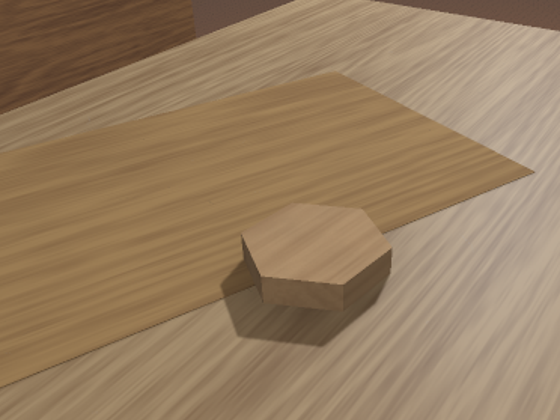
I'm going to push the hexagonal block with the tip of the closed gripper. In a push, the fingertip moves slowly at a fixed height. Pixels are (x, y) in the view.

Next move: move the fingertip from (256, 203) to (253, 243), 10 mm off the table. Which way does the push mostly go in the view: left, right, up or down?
down

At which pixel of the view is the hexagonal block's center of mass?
(315, 253)

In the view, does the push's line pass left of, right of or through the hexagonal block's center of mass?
Left of it

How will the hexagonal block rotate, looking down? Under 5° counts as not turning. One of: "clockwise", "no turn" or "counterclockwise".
counterclockwise
